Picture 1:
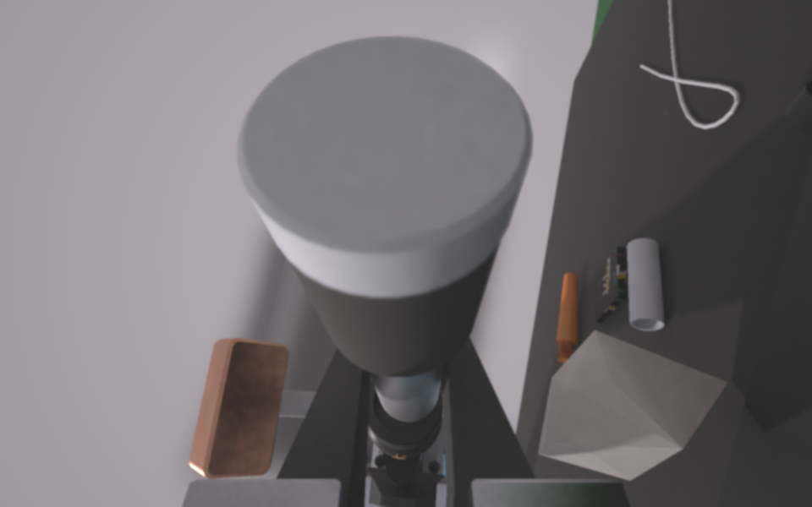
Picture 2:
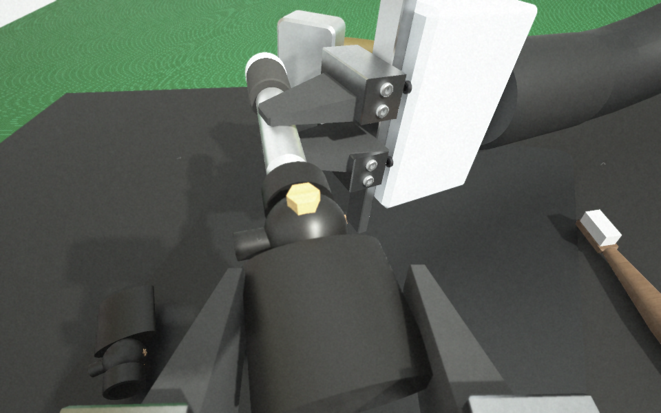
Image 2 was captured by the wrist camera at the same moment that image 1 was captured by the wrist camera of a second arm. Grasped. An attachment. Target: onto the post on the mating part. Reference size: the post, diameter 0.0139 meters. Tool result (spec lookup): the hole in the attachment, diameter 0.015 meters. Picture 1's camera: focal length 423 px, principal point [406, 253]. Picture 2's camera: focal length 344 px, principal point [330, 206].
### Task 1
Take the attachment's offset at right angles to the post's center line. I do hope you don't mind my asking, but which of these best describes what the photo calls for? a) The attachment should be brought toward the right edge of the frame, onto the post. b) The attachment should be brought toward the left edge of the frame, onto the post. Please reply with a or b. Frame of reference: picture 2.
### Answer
b

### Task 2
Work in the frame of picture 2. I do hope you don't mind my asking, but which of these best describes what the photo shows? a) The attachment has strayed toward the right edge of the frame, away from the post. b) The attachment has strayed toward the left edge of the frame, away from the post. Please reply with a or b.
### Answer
a

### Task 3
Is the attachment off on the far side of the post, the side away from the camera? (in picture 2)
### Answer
No

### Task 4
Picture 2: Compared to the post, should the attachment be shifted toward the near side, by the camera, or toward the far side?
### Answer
Toward the far side, 2 mm.

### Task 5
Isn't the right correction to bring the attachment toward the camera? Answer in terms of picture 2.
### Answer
No
